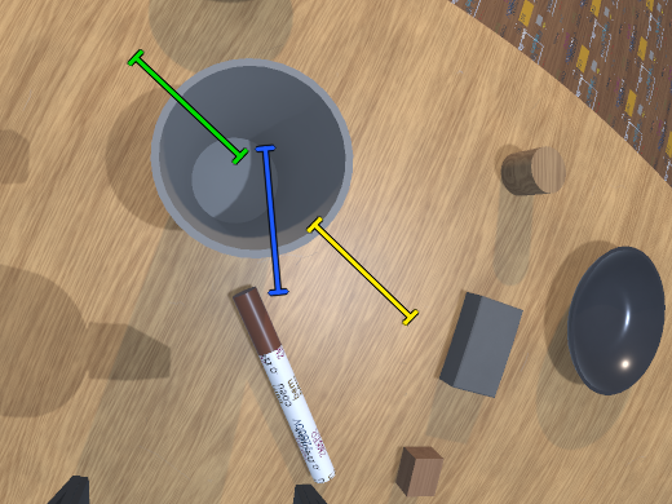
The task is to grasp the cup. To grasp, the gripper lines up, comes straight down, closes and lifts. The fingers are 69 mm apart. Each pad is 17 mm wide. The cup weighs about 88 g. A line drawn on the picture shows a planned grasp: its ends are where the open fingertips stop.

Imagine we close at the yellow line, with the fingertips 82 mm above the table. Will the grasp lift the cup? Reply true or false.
false
